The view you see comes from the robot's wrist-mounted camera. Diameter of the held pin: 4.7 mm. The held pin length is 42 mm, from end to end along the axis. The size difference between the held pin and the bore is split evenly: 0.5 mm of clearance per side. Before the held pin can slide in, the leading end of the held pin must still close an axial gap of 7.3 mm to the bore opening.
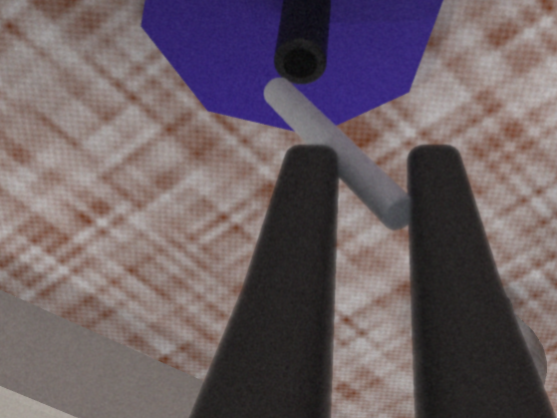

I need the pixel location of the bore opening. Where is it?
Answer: [300, 63]
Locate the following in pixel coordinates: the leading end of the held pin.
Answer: [277, 91]
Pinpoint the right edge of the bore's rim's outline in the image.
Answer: [317, 65]
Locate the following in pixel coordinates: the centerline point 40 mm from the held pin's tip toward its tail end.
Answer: [394, 207]
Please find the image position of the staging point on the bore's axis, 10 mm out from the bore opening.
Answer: [296, 97]
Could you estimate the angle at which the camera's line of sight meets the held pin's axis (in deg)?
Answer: 30 degrees
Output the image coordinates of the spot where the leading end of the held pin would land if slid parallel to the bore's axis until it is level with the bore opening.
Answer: [281, 66]
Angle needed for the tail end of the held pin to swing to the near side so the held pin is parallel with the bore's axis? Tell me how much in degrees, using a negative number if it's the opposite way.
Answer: -14
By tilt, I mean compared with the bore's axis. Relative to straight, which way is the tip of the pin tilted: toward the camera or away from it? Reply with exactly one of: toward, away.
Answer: away
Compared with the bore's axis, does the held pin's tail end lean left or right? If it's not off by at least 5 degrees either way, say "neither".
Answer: right
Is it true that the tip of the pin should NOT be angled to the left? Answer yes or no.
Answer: yes
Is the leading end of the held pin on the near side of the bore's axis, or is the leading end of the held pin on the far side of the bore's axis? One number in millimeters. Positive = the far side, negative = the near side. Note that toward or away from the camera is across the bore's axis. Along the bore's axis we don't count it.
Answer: 1
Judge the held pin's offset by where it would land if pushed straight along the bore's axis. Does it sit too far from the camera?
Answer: Yes.
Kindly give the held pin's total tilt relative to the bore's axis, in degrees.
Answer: 28 degrees
